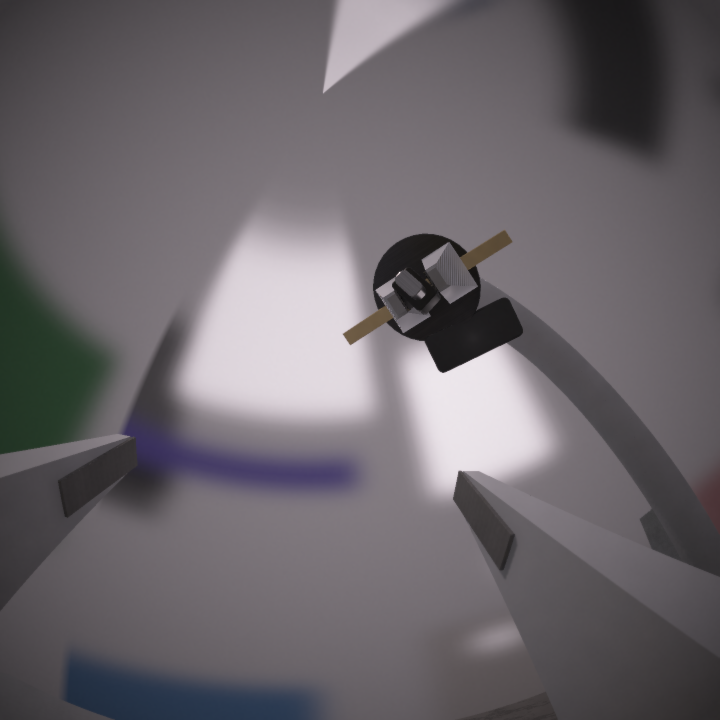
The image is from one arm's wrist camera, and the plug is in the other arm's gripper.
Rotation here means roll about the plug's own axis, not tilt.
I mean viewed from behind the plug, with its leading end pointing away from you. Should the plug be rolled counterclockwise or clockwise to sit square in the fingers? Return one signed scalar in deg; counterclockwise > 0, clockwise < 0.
+16
